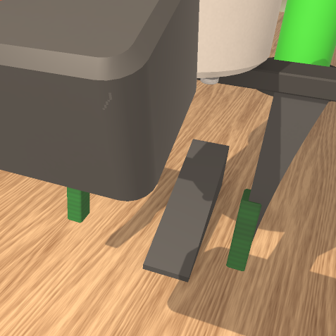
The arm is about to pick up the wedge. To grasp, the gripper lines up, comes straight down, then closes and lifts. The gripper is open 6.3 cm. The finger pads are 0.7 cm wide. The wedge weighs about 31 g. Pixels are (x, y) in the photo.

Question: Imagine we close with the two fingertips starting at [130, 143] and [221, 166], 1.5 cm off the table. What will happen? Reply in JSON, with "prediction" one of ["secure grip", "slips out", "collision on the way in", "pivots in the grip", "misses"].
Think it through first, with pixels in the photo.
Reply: Way in: a finger hits the wedge at [225, 146].
Answer: {"prediction": "collision on the way in"}
